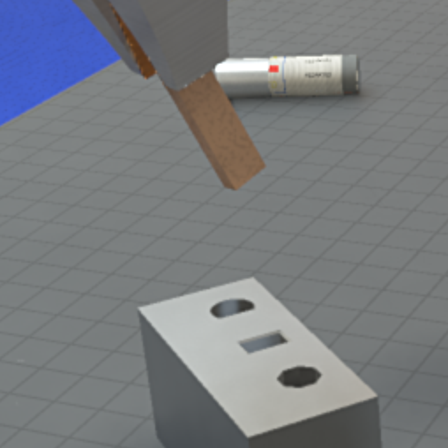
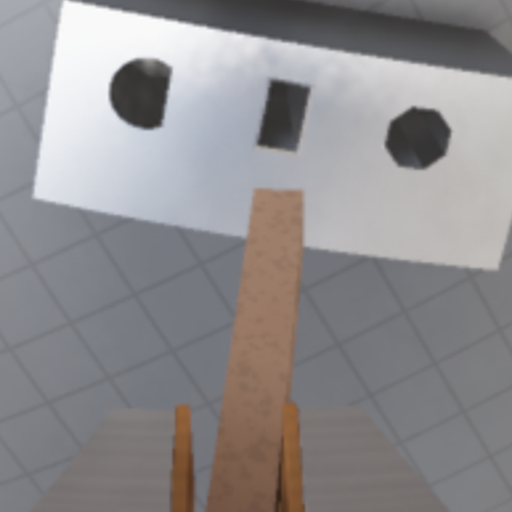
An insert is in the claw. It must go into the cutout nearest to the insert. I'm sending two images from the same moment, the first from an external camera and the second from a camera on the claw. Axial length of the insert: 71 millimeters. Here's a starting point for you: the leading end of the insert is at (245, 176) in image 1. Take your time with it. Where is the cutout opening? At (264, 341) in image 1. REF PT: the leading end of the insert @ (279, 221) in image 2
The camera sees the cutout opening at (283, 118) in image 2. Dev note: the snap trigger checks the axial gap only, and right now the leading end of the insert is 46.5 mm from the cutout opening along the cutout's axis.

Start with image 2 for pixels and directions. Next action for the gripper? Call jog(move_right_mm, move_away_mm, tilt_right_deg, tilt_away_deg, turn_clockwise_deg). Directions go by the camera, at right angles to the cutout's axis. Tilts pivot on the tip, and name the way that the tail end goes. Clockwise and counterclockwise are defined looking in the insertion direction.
jog(2.7, 1.8, 9, -20, 11)

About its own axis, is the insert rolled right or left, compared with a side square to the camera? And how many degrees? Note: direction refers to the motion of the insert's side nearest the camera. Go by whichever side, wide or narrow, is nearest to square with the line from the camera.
5° left

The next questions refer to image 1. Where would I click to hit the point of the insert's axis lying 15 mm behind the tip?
(218, 129)

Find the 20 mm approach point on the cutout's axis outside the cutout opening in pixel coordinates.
(257, 274)

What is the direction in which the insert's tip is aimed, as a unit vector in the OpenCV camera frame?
[0.37, 0.76, 0.53]

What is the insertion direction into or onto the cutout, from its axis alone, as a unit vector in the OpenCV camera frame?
[0.03, 0.90, 0.43]

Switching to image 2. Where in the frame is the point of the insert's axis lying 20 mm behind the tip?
(264, 349)

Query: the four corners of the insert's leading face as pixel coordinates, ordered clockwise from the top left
(253, 188), (304, 190), (303, 252), (255, 250)

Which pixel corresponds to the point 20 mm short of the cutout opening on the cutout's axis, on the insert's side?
(291, 158)

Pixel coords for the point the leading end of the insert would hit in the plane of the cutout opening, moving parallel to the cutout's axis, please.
(265, 110)

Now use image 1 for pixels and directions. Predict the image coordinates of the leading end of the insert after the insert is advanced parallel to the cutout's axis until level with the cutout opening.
(262, 335)
